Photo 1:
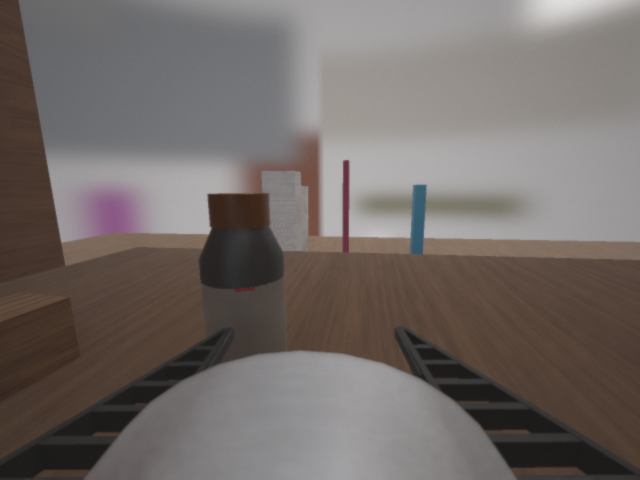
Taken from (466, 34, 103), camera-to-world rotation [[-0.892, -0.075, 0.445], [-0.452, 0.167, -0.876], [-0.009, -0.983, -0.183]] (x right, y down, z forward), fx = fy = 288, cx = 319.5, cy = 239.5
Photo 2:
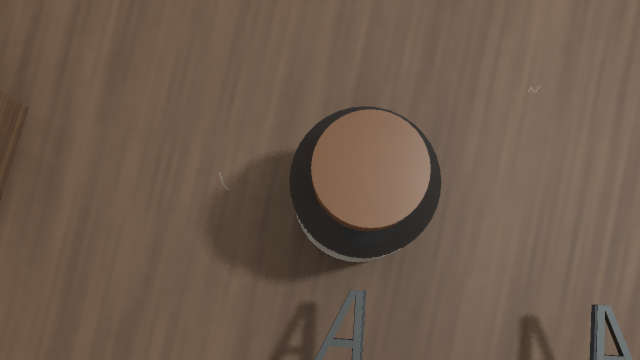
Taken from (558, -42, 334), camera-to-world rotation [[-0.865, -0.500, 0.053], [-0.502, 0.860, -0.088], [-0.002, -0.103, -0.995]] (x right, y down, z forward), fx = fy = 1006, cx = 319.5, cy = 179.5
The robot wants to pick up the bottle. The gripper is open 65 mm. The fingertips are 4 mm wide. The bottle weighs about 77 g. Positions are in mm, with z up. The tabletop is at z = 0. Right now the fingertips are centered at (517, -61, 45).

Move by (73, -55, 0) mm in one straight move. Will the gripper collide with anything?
Yes

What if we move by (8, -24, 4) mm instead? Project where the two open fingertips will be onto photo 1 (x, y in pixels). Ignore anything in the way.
(256, 298) and (389, 297)

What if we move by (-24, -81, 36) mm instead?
(358, 224) and (468, 223)

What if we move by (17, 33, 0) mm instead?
(125, 366) and (321, 364)

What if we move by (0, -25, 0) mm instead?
(271, 308) and (406, 307)
